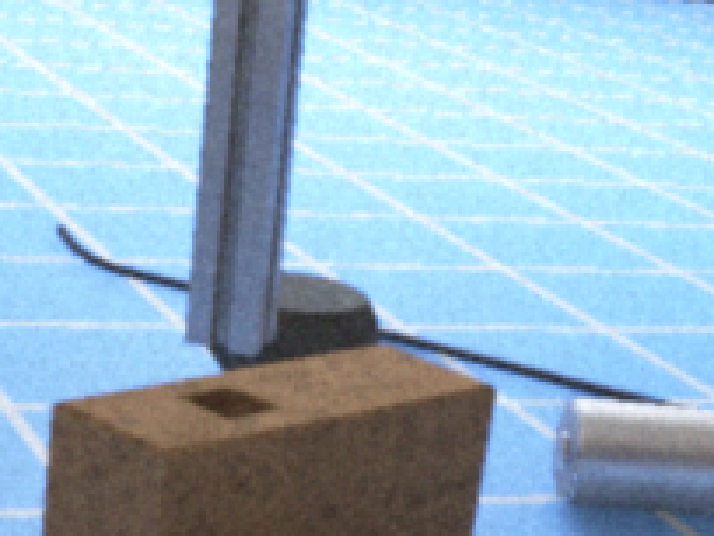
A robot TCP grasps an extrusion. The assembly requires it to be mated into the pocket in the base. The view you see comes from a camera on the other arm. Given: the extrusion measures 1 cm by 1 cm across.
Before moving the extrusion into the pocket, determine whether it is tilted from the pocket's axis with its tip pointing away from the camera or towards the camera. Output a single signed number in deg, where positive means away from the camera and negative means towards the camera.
2
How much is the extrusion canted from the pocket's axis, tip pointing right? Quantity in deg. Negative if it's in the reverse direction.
1
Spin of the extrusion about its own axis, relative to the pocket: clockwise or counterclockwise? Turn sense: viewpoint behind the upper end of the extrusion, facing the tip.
counterclockwise
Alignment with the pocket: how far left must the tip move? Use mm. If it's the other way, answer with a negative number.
-1.0
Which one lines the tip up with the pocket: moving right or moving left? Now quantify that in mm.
right, 1.0 mm
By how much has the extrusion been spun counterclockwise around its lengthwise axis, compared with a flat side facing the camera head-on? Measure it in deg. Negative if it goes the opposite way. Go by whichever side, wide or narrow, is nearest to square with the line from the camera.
-17
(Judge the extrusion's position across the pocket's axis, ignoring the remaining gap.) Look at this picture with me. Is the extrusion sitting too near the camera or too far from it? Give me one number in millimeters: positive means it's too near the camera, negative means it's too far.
+5.7 mm
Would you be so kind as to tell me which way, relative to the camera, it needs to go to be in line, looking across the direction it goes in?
Away from the camera
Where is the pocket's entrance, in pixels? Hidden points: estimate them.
(229,402)
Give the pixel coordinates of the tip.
(229,339)
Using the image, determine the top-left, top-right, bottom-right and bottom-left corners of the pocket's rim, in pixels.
(178,396), (231,387), (280,408), (228,418)
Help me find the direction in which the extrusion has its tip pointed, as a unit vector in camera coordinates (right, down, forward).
[-0.10, 0.90, 0.43]
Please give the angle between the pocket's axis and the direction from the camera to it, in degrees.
72 degrees
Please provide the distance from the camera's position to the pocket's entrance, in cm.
29.8 cm
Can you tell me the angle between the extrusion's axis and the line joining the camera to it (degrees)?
72 degrees
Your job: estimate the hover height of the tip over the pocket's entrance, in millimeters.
10.8 mm
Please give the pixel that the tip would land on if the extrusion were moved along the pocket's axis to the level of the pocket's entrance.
(221,413)
